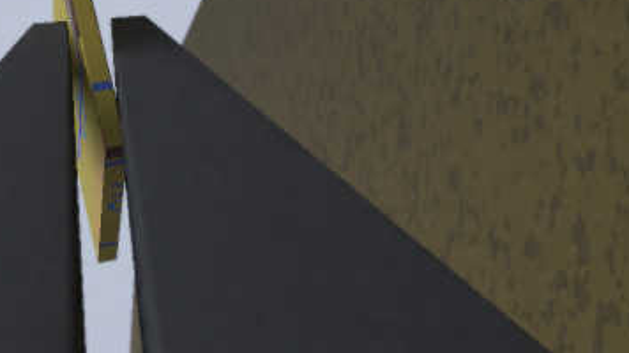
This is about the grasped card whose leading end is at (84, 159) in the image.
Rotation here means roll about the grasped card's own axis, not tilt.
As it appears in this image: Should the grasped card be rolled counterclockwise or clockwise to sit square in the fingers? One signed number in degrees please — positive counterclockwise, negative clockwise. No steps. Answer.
-8
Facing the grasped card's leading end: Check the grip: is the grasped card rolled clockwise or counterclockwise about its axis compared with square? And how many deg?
Clockwise, 8 degrees
